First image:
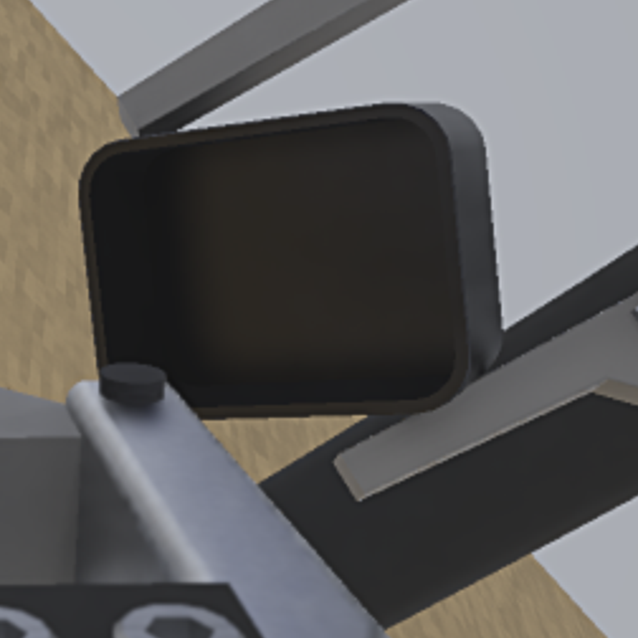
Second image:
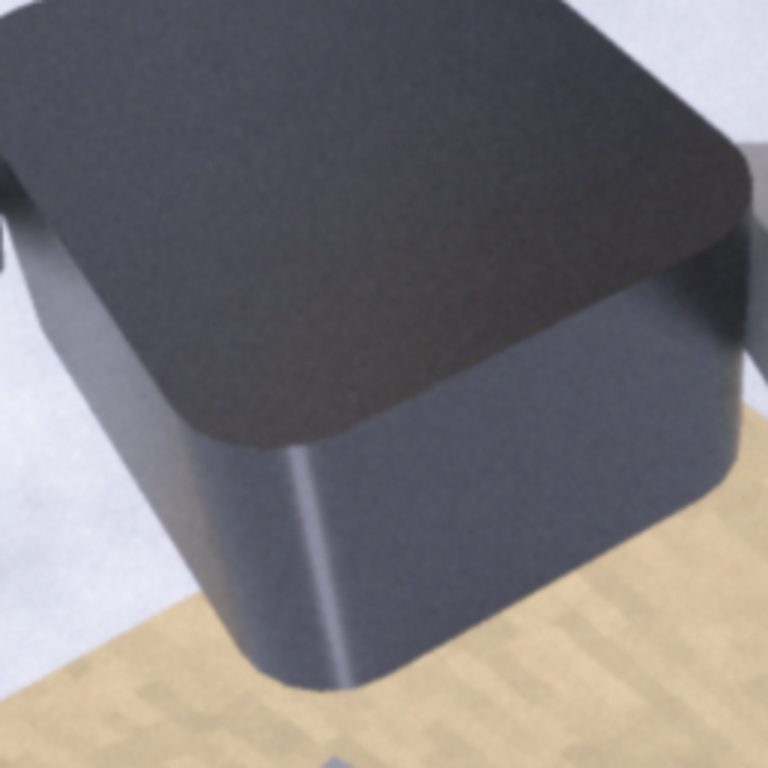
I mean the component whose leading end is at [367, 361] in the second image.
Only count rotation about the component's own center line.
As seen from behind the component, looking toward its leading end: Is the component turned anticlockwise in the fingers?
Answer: yes
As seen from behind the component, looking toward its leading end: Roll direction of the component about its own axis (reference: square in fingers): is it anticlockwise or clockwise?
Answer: anticlockwise
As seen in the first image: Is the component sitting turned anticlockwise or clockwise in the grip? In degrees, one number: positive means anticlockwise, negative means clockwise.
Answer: -29
